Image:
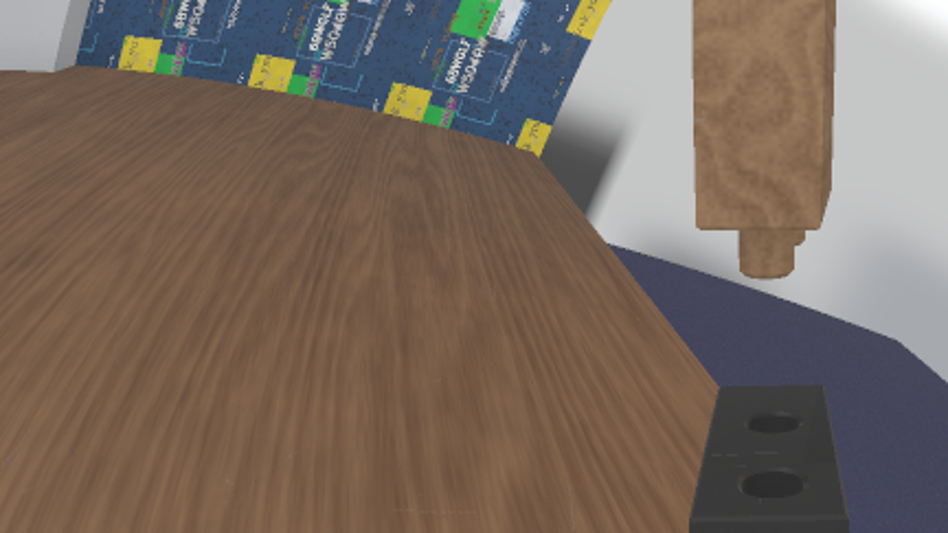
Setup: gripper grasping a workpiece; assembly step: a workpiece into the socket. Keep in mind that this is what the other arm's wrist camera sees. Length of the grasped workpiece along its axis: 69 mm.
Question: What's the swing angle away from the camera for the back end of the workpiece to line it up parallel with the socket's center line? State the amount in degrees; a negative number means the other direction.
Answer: 4
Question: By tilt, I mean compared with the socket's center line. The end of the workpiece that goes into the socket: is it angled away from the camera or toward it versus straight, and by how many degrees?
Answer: Away from the camera, 4°
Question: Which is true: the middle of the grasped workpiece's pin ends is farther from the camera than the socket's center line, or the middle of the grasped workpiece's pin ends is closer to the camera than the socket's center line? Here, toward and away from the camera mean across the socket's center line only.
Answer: farther
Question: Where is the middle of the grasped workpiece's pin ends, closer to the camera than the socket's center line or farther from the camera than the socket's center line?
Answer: farther
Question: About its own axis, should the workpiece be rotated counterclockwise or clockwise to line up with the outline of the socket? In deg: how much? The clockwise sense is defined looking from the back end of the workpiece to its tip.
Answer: counterclockwise, 6°
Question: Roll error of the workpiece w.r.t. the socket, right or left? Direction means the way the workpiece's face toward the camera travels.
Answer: left
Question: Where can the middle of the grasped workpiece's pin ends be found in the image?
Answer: [775, 257]
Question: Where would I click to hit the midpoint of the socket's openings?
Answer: [773, 448]
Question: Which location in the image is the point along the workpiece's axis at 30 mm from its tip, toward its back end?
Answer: [776, 15]
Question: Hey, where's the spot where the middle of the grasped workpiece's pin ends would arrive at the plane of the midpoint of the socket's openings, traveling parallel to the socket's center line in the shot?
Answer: [777, 421]
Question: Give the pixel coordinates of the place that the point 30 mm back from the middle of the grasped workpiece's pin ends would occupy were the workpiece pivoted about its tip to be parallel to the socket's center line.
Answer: [774, 18]
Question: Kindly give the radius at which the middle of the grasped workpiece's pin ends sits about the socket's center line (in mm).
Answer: 9.2 mm
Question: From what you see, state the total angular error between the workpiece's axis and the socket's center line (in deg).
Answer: 4°
